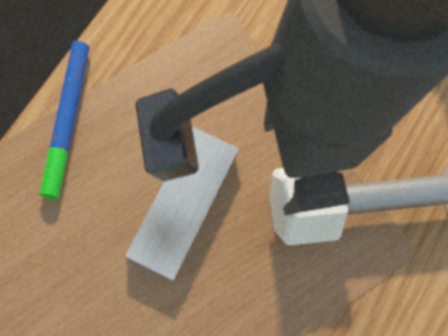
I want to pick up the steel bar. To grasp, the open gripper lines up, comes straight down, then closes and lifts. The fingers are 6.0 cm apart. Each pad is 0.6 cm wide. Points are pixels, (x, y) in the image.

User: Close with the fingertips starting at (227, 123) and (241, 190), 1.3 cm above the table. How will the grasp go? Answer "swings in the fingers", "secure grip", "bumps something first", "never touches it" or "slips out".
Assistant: slips out
